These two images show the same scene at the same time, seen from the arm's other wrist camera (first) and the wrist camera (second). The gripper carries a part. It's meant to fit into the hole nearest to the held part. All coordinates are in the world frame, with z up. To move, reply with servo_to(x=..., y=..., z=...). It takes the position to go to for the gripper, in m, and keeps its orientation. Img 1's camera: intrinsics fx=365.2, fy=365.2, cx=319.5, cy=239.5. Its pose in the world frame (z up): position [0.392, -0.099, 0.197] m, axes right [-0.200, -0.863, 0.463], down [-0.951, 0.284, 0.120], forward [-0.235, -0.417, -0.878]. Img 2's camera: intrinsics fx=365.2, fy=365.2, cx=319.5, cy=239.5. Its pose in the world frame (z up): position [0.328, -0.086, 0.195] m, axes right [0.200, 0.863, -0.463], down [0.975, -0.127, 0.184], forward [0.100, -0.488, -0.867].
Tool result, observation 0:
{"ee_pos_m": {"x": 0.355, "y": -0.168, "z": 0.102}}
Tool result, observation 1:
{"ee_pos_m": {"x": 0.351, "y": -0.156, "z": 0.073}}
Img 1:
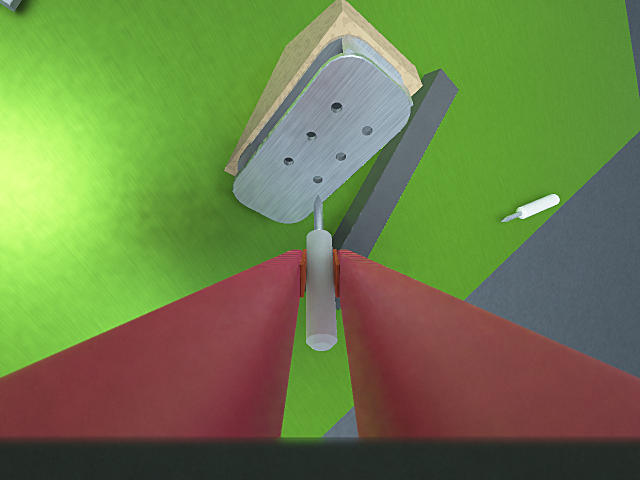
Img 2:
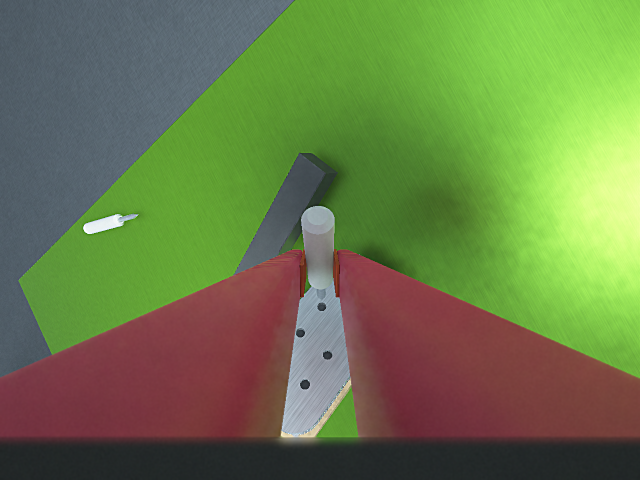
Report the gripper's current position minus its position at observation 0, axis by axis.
{"x": -0.004, "y": 0.012, "z": -0.029}

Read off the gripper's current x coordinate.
0.351 m

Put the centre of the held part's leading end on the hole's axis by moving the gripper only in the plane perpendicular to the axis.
servo_to(x=0.351, y=-0.156, z=0.073)

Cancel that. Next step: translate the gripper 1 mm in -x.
servo_to(x=0.350, y=-0.156, z=0.073)
